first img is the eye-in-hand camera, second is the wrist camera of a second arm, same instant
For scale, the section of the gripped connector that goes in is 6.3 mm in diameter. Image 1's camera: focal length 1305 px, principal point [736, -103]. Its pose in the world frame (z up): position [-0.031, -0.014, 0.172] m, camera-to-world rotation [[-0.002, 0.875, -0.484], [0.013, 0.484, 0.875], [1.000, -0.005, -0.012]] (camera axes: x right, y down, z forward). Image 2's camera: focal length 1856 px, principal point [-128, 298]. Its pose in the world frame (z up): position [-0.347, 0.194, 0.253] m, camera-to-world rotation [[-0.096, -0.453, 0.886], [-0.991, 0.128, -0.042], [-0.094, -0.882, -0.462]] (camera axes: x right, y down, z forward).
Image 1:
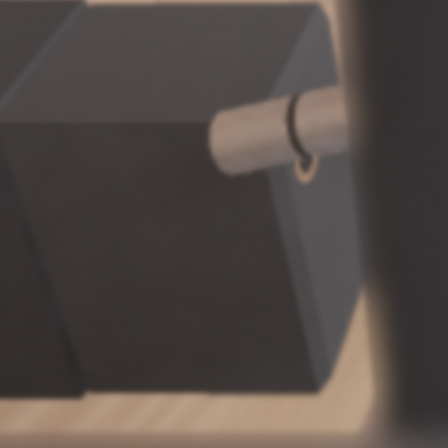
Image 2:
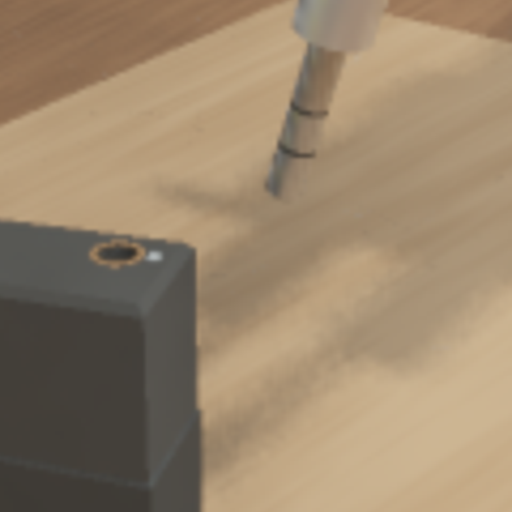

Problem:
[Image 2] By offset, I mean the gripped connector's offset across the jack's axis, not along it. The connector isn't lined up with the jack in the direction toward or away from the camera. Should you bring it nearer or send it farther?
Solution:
Nearer
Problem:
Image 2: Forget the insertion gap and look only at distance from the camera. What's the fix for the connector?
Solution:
Move it toward the camera.
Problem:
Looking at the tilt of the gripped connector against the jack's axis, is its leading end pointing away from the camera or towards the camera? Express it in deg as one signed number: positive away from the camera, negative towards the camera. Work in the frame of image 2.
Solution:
4
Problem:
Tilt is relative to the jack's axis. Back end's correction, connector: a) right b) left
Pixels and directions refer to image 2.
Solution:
b
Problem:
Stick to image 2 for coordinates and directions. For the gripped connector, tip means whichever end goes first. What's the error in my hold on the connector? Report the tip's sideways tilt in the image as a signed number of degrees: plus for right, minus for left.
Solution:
-14°
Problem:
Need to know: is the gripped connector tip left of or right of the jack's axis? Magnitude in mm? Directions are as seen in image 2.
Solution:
26.7 mm right
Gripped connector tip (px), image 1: [220, 144]
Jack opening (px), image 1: [306, 146]
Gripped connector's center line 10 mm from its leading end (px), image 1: [312, 124]
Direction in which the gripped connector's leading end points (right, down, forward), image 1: [-0.96, 0.23, 0.15]
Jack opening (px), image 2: [117, 253]
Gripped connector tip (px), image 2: [281, 195]
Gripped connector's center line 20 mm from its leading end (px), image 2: [314, 89]
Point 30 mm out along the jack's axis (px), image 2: [111, 80]
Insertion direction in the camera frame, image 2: [0.09, 0.88, 0.46]
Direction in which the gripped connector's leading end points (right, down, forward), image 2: [-0.14, 0.82, 0.55]
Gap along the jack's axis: 2.0 mm
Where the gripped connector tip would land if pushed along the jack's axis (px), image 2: [281, 206]
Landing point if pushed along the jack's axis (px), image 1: [200, 144]
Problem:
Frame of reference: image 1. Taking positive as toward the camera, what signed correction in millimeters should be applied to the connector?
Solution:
-31.5 mm
